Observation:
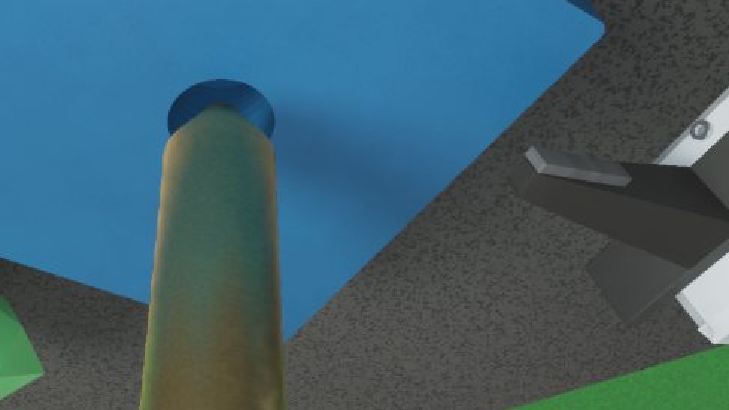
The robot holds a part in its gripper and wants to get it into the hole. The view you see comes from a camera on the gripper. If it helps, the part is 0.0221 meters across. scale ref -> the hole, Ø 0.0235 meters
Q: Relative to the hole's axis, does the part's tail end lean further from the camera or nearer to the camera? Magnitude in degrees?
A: Further, 1°

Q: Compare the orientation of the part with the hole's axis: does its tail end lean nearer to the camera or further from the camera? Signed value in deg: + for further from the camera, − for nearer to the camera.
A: 1

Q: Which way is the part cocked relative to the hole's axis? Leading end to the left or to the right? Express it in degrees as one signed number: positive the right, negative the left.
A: 1

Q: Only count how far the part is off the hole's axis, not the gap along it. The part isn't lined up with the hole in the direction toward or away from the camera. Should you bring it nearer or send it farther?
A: Farther

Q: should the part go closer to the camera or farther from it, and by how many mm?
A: farther from the camera, 6 mm
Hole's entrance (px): (221, 123)
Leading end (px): (220, 117)
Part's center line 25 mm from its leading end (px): (218, 203)
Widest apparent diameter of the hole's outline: 107 px
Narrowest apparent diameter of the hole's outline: 85 px
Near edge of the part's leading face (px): (220, 102)
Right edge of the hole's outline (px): (274, 123)
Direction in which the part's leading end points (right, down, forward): [0.02, -0.76, 0.64]
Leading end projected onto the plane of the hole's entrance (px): (220, 102)
